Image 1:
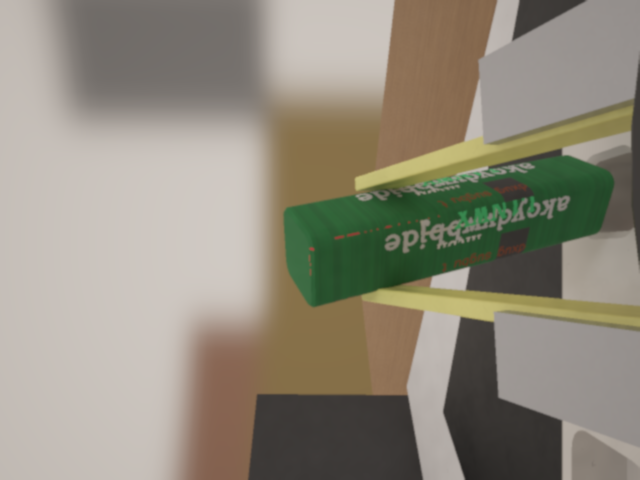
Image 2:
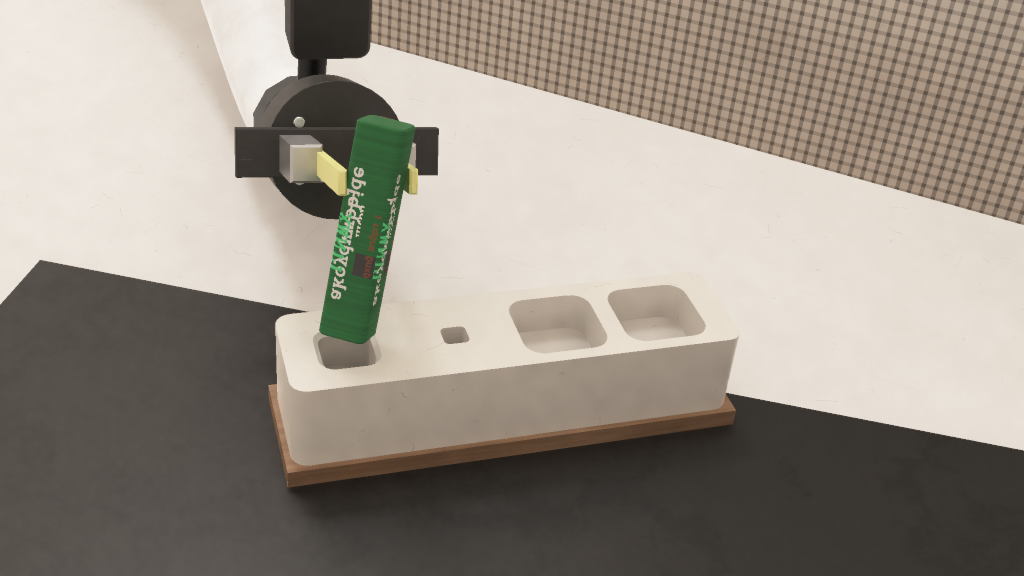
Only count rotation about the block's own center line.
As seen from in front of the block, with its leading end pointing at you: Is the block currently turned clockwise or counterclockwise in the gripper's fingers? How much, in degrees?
counterclockwise, 29 degrees
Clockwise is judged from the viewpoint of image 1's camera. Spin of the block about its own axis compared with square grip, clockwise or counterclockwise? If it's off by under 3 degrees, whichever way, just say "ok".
clockwise
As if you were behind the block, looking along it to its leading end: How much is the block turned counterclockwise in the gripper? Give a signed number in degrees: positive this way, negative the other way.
-29
